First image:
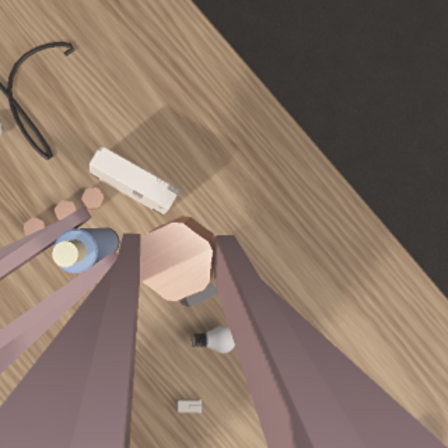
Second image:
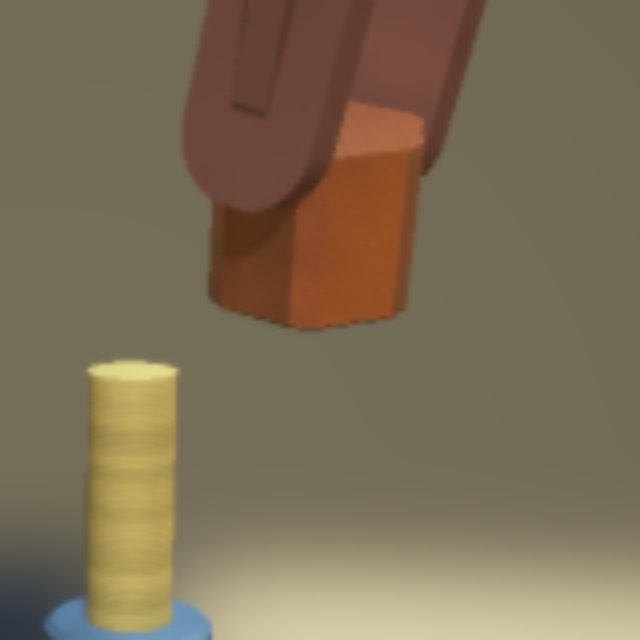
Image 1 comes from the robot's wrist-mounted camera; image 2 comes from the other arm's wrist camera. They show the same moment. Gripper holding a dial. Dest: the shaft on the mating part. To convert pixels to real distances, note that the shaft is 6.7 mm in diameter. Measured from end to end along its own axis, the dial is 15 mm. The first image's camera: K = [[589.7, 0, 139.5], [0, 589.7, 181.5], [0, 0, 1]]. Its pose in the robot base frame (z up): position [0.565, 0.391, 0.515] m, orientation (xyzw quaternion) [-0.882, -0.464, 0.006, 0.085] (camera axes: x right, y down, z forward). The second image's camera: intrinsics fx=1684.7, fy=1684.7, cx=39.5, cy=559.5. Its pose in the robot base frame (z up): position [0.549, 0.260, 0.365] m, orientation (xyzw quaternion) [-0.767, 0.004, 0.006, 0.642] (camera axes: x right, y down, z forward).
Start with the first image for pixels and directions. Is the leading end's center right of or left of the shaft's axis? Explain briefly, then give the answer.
Leading end at (183, 251), shaft at (65, 254)
Gap along the axis ≈ 2.1 mm
Pushed straight on, it lands at (182, 251)
Its miss has a component of 117.8 px right
Scale that way ≈ 3.79 px/mm
Offset = 117.8 / 3.79 = 31.1 mm
Answer: right

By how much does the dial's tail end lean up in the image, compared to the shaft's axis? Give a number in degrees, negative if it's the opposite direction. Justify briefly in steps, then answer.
Leading end at (183, 251)
10 mm back along its center line: (177, 258)
If it were straight, that would be at (185, 253)
The difference has a component of 5.0 px down in the image
At about 4.15 px/mm, that's 5.0 / 4.15 = 1.2 mm
Its tail end leans asin(1.2 / 10) = 7° that way, so its leading end points up in the image
Answer: -7

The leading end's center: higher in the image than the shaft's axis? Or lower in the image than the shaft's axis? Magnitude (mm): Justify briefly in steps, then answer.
Leading end at (183, 251), shaft at (65, 254)
Gap along the axis ≈ 2.1 mm
Pushed straight on, it lands at (182, 251)
Its miss has a component of 3.1 px up in the image
Scale that way ≈ 3.82 px/mm
Offset = 3.1 / 3.82 = 0.8 mm
Answer: higher, 0.8 mm

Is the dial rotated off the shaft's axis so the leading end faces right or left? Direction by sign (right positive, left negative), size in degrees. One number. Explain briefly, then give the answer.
Leading end at (183, 251)
10 mm back along its center line: (177, 258)
If it were straight, that would be at (185, 253)
The difference has a component of 7.6 px left
At about 4.13 px/mm, that's 7.6 / 4.13 = 1.8 mm
Its tail end leans asin(1.8 / 10) = 10° that way, so its leading end points right
Answer: 10

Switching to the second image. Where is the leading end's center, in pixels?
(307, 291)

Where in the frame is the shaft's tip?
(132, 370)

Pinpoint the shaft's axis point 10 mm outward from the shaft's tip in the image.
(134, 236)

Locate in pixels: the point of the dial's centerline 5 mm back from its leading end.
(311, 237)

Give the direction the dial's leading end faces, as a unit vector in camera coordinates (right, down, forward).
[0.01, 0.86, 0.50]

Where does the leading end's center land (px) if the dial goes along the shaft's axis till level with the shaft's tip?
(306, 315)
